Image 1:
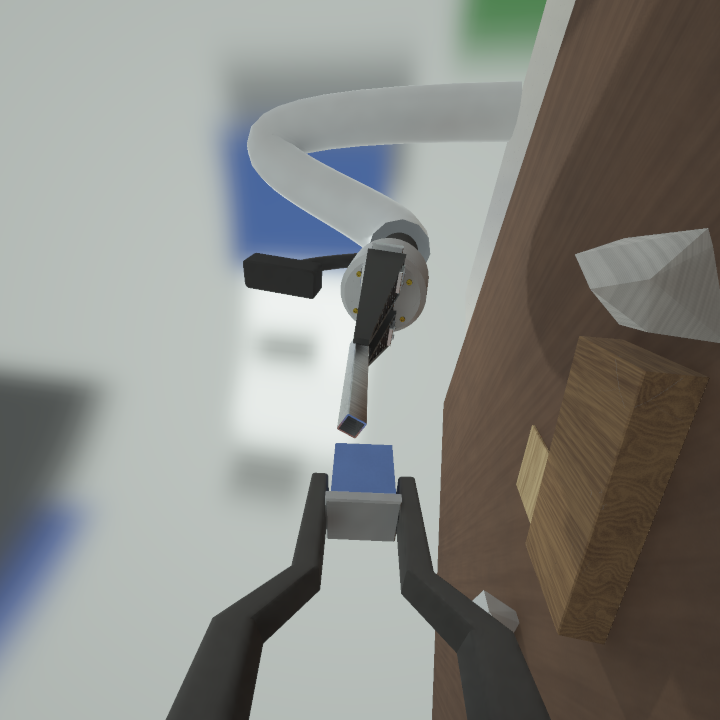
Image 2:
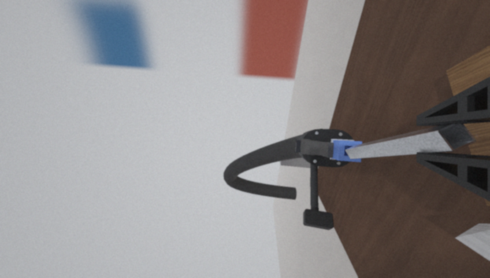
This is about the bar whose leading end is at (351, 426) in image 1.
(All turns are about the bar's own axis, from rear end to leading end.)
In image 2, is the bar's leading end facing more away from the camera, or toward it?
Away
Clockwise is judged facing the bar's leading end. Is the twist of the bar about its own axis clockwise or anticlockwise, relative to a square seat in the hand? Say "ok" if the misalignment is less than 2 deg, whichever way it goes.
Clockwise
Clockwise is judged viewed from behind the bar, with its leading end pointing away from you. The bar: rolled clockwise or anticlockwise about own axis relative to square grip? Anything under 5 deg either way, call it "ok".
Anticlockwise
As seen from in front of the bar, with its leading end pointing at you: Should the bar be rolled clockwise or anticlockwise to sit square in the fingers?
Anticlockwise
